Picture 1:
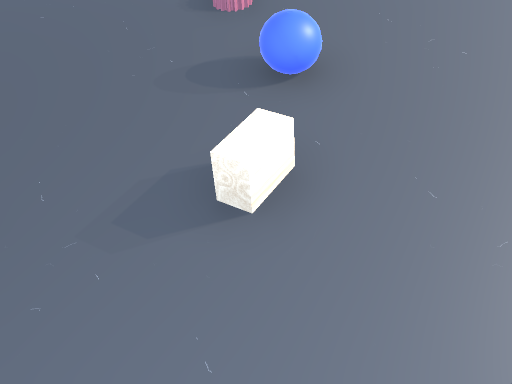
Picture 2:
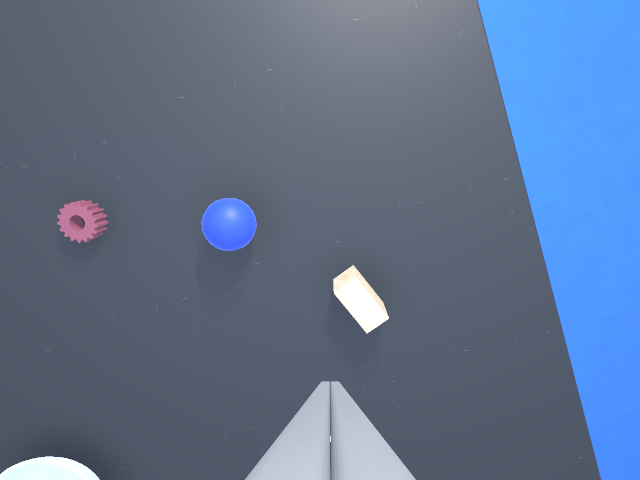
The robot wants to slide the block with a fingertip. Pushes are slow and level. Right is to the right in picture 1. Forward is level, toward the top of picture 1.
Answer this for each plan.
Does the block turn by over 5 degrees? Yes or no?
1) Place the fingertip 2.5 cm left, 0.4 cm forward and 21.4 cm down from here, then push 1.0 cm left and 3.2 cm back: No
